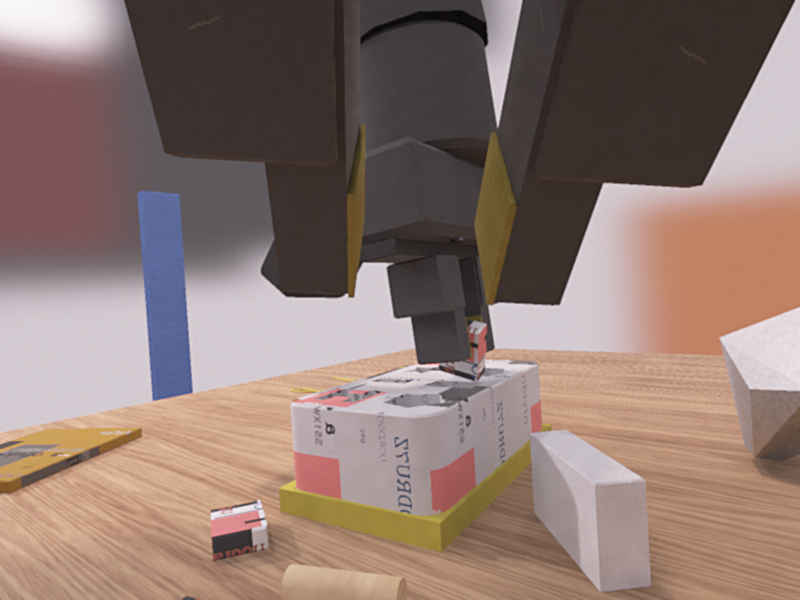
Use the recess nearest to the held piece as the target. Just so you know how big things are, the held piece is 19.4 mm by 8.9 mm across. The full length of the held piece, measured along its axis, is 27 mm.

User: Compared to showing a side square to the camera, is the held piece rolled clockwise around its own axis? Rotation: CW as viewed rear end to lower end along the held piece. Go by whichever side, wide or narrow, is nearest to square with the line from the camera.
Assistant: Yes
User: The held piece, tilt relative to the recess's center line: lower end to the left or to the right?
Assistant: Left
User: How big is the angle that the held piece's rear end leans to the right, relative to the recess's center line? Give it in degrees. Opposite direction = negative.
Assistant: +2.6
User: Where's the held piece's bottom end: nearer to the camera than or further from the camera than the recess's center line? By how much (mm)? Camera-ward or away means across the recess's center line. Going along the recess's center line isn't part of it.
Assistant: Unclear from this view: somewhere between 6.0 mm nearer and 5.0 mm further. I'd look again from closer, or from another side.
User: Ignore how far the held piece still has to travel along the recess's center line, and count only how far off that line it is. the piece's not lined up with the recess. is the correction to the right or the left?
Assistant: to the left
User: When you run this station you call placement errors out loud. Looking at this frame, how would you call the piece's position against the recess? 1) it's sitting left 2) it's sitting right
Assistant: 2
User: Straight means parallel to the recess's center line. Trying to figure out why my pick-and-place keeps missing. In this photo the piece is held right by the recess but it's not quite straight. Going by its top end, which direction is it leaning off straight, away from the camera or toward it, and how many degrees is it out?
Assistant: Toward the camera, 27.6°
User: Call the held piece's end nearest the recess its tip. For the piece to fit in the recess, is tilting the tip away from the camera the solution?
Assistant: No
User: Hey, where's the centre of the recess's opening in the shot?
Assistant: (453, 384)
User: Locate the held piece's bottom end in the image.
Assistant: (461, 372)
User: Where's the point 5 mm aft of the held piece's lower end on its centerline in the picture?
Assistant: (461, 363)
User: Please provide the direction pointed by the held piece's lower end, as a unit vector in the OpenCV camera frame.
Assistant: [0.05, 0.87, 0.48]
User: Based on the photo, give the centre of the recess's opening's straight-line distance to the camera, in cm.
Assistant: 24.8 cm
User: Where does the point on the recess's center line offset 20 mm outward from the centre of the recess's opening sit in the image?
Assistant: (450, 341)
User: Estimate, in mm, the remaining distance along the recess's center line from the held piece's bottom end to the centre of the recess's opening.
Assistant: 5.8 mm
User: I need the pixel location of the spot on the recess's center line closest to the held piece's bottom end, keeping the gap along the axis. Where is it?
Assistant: (452, 371)
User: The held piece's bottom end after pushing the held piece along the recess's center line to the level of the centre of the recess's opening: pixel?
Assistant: (462, 384)
